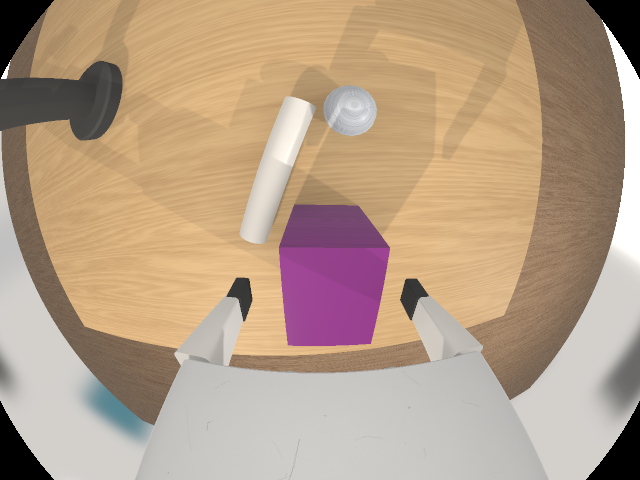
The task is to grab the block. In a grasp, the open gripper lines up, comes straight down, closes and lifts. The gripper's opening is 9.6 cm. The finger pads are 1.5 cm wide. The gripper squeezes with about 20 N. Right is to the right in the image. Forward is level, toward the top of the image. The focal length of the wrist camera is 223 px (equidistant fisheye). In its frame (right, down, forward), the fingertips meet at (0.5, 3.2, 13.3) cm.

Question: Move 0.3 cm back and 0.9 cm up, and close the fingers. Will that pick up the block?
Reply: Yes
